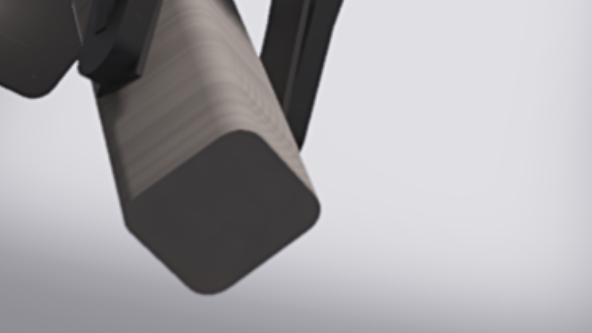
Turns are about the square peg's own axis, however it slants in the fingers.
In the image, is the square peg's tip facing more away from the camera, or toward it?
Toward
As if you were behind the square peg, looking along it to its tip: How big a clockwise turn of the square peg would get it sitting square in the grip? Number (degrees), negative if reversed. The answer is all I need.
17
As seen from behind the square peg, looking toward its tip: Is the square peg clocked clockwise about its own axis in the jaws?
No
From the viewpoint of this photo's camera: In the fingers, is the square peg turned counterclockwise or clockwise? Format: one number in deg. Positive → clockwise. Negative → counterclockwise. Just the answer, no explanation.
17
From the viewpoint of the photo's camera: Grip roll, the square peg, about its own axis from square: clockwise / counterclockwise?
Clockwise
